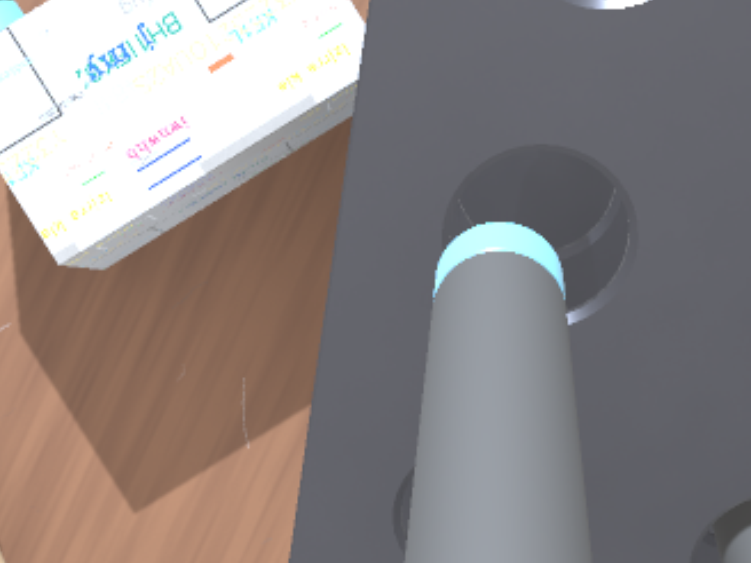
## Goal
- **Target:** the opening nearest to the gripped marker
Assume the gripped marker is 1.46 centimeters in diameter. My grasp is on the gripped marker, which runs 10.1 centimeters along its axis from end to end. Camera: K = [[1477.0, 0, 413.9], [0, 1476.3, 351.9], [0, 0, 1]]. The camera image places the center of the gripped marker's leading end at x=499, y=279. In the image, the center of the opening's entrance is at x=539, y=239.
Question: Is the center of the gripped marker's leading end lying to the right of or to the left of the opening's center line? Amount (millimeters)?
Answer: 4.9 mm left
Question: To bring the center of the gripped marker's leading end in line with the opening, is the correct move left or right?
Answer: right
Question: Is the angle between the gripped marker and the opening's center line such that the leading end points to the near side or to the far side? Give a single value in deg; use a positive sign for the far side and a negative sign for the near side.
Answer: 0
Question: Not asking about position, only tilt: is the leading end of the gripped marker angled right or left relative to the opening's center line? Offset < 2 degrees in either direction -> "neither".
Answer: neither
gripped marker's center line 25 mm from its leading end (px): x=498, y=371
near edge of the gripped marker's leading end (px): x=497, y=227
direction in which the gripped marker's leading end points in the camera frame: [0.05, -0.42, 0.91]
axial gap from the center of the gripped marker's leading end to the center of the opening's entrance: 12.7 mm
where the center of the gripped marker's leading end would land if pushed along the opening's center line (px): x=499, y=240
